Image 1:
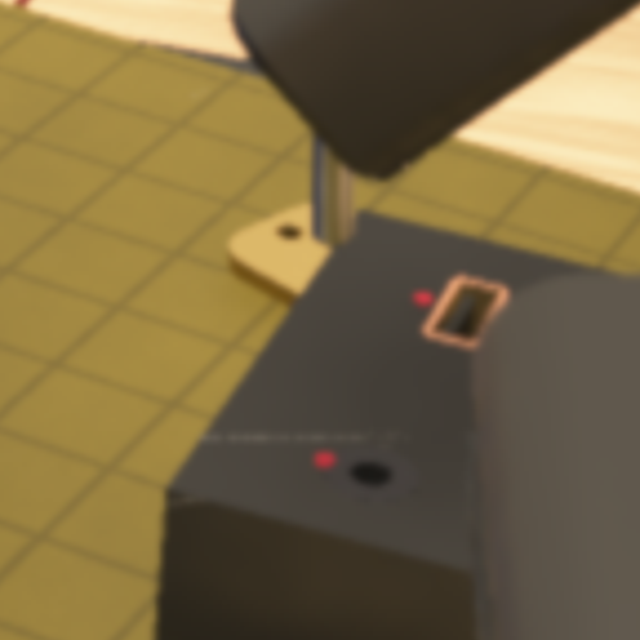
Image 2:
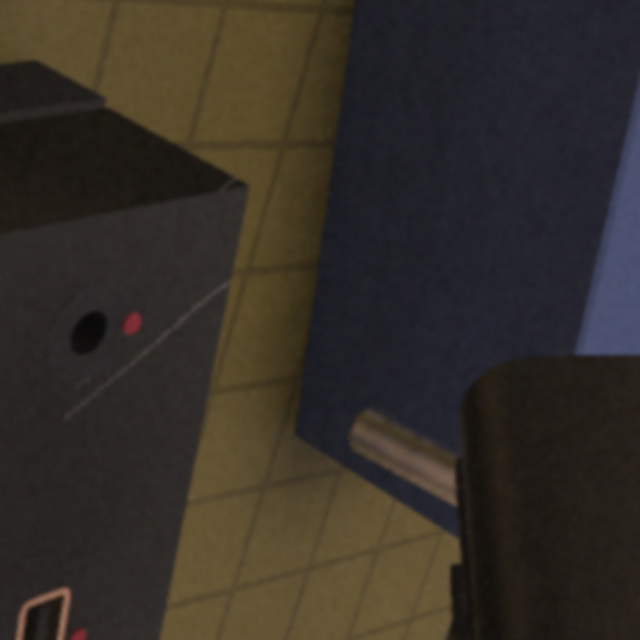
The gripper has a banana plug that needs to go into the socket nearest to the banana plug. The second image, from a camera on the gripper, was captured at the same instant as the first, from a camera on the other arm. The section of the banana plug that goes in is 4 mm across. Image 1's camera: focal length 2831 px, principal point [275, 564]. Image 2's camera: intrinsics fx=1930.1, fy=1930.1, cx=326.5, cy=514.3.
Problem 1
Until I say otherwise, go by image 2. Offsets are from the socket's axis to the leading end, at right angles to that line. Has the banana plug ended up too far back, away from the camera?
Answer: Yes

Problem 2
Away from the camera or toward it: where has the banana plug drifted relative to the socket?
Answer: Away from it

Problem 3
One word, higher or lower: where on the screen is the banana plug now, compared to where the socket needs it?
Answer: higher

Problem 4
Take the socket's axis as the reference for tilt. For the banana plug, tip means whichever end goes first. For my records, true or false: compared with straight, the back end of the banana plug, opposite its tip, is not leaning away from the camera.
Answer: False

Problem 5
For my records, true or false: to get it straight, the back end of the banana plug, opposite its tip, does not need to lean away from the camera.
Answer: True

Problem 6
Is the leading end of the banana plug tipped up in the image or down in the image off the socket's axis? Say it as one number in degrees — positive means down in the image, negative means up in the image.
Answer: 3

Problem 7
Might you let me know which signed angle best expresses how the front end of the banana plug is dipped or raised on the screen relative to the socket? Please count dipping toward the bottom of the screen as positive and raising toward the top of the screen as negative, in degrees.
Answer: +3°
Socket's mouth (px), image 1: [371, 474]
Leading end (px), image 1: [331, 239]
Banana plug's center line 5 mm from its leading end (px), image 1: [332, 192]
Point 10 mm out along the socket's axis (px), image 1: [382, 391]
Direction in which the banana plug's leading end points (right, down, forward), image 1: [-0.01, 0.82, 0.58]
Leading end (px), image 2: [359, 426]
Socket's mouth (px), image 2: [88, 332]
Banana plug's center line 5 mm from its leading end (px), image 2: [406, 451]
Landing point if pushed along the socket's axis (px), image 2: [144, 293]
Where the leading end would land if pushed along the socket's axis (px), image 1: [304, 472]
